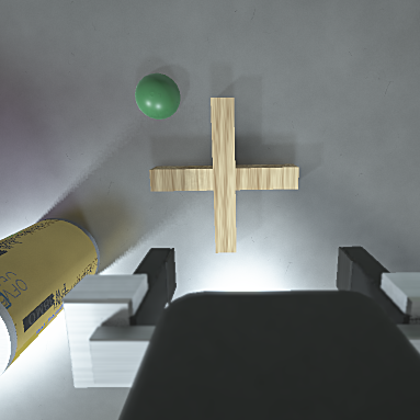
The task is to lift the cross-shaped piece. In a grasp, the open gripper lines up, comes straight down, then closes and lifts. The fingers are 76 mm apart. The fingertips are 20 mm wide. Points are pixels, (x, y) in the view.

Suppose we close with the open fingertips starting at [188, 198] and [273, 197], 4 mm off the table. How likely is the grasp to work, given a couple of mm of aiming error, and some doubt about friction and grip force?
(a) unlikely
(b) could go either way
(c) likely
b
